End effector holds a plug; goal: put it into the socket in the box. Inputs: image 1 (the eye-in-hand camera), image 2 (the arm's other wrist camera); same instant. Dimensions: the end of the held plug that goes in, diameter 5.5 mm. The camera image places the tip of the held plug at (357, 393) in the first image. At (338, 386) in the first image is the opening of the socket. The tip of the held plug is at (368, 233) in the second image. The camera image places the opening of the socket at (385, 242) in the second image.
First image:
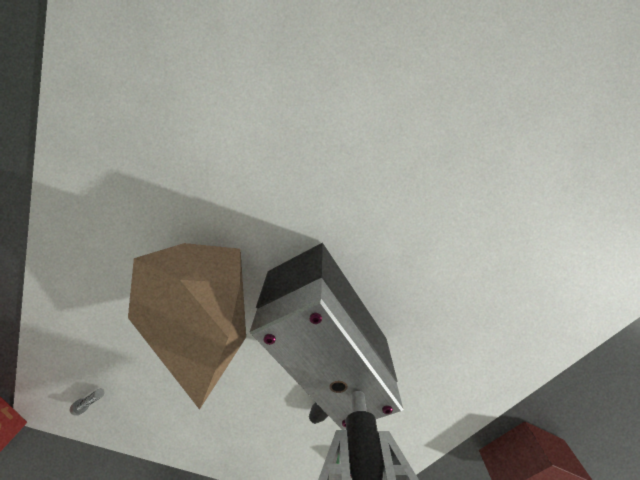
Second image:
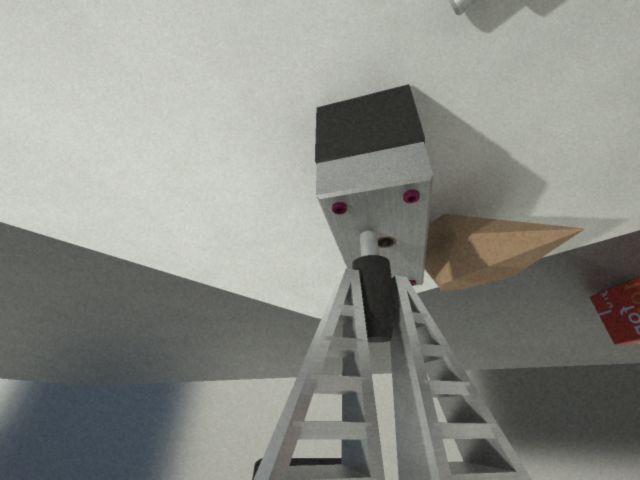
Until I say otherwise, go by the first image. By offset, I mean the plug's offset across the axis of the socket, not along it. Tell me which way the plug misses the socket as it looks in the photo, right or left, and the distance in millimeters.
Right, 7.6 millimeters
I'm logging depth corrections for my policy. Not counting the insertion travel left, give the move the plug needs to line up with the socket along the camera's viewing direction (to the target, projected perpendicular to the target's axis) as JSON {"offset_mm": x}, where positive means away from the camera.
{"offset_mm": -4.5}
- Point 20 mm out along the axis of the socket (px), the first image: (341, 440)
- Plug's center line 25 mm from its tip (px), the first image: (365, 463)
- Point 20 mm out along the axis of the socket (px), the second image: (392, 297)
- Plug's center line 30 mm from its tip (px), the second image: (376, 326)
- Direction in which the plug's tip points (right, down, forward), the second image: [0.02, -0.86, 0.52]
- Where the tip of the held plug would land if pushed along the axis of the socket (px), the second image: (368, 232)
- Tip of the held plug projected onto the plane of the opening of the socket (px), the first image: (357, 393)
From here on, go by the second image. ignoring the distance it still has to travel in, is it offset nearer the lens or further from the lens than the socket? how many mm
nearer the lens, 7.1 mm
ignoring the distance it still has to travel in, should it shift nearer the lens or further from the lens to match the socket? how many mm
further from the lens, 7.1 mm
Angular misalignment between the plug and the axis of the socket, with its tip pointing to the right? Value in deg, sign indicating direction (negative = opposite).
0.6
